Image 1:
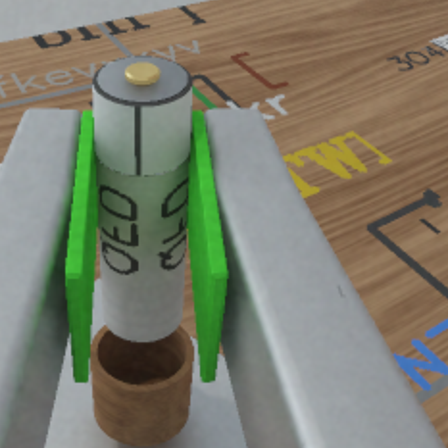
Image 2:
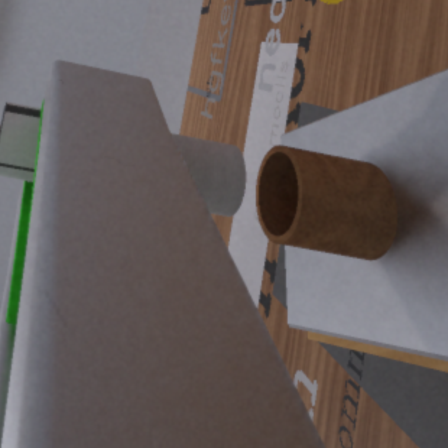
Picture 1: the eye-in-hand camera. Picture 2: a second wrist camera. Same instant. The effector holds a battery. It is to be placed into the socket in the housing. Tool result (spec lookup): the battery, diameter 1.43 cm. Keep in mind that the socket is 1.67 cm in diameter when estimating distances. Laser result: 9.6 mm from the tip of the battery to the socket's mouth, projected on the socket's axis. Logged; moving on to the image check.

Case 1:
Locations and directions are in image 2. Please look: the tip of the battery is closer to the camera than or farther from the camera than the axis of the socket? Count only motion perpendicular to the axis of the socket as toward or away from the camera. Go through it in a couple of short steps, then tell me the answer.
Image 2: tip at [232, 180], socket at [277, 192]
Image 1: tip at [142, 313], socket at [142, 350]
Let g be the gap along the axis, d the offset away from image 2's camera, and s the offset downward in image 2
s ≈ -0.7 mm
In image 2 it looks 8.9 mm out along the axis: 0.88 g + 0.47 d = 8.9
In image 1 it looks 0.1 mm across the axis (right is positive): -0.61 d - 0.8 s = 0.1
Solving: g = 9.7 mm, d = 0.8 mm
Answer: farther
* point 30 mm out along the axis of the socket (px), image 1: [142, 236]
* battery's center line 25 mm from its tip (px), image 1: [142, 211]
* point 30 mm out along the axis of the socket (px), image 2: [139, 166]
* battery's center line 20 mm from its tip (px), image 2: [140, 163]
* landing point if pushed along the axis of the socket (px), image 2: [275, 188]
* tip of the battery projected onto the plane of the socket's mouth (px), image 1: [142, 346]
